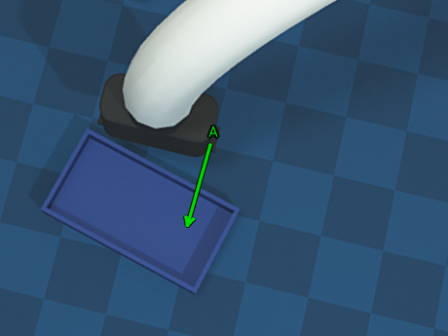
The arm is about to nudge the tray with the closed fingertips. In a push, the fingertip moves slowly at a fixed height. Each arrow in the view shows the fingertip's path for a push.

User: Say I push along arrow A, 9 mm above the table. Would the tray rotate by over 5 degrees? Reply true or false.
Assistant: true
